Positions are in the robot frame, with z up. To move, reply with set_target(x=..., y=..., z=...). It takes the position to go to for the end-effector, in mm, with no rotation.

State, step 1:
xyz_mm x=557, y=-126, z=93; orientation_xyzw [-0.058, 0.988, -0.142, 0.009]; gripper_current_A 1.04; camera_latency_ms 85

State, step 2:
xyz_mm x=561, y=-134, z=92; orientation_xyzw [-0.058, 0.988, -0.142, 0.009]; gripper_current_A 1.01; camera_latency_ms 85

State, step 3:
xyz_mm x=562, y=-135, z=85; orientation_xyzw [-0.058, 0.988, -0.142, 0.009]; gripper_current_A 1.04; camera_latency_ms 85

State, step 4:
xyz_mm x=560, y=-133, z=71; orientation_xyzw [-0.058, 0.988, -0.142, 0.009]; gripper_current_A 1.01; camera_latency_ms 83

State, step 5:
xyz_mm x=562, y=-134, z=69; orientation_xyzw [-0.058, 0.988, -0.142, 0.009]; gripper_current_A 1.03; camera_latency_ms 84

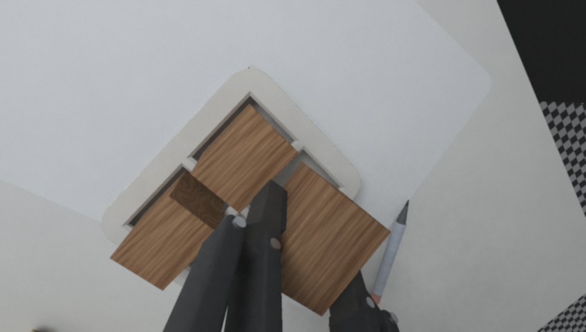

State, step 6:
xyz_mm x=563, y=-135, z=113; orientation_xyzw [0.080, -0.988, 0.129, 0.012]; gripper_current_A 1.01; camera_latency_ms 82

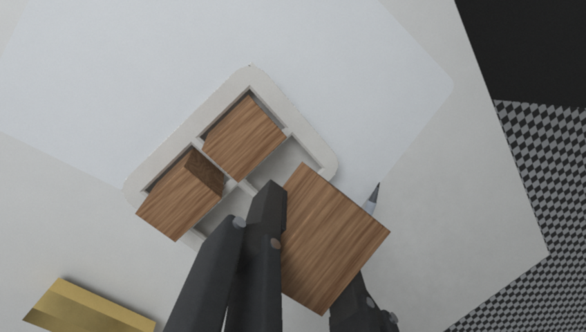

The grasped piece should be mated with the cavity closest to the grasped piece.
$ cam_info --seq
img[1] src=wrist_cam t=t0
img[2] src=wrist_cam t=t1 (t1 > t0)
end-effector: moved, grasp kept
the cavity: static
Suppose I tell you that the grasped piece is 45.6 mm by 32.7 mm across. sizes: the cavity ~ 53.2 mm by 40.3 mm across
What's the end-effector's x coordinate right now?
563
